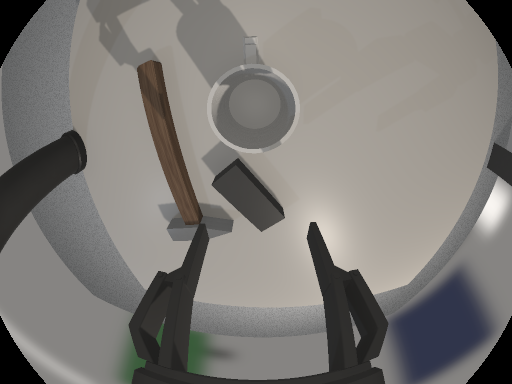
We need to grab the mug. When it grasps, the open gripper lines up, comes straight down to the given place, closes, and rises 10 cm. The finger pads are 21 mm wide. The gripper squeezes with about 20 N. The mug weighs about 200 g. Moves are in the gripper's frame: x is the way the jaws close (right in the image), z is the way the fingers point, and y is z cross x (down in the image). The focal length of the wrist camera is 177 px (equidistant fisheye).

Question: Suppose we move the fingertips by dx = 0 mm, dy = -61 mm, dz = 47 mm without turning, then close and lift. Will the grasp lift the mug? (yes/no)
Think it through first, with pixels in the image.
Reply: Open fingertips: (209, 151) and (304, 149)
Their height above the table: 66 mm
Way in: clear.
The fingers overlap it by 27 mm from their tips.
They meet a corner or a slope.
That's too steep for friction to hold.
Answer: no
